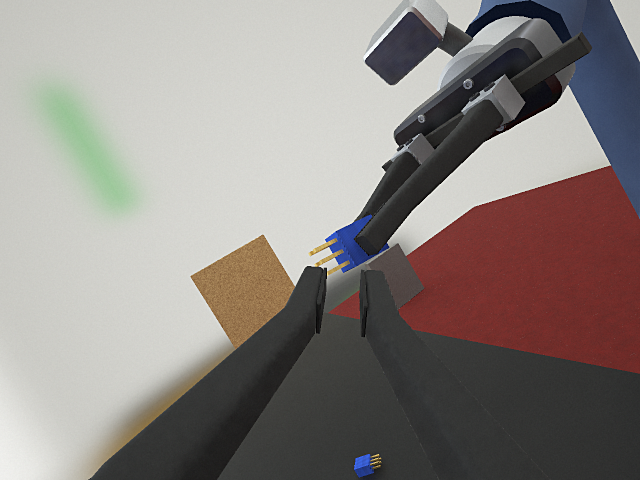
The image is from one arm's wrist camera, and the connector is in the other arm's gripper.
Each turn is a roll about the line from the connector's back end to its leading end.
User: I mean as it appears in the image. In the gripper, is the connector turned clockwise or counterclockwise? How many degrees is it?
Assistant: 6° counterclockwise
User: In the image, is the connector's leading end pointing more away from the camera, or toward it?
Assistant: toward
